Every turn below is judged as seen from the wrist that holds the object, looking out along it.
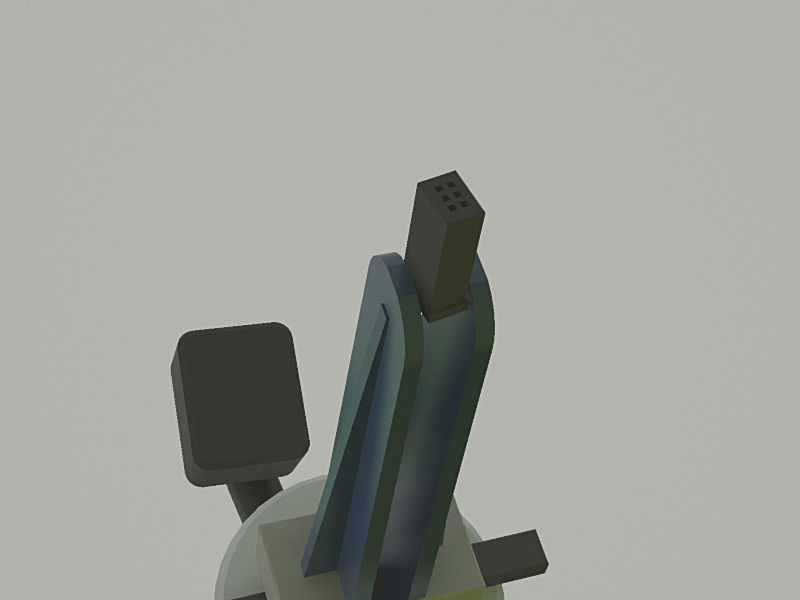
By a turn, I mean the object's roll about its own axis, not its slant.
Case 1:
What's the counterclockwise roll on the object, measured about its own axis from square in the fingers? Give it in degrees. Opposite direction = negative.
-11
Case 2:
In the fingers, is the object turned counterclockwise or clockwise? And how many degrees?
Clockwise, 11 degrees
